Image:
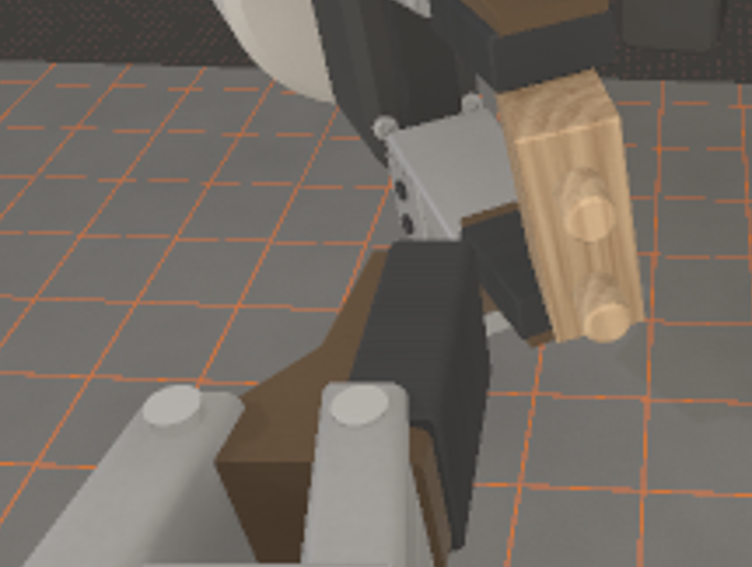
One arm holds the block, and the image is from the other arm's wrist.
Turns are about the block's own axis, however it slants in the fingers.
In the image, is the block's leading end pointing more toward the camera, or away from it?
Toward
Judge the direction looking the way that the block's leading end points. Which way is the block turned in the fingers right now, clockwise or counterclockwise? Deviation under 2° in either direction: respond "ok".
Clockwise
